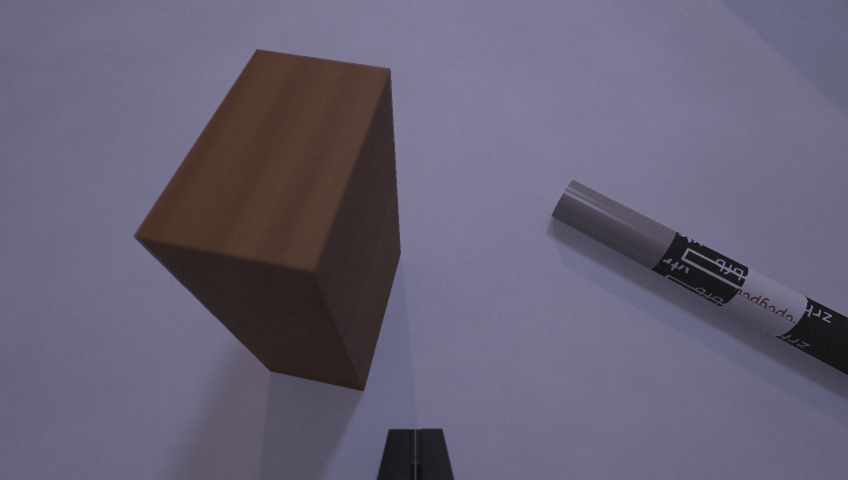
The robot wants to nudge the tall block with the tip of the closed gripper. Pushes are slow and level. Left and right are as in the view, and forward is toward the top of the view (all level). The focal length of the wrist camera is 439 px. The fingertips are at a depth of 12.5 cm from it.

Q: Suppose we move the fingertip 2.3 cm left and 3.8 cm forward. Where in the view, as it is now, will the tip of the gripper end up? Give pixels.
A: (347, 323)

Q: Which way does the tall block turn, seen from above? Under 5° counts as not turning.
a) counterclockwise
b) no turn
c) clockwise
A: c
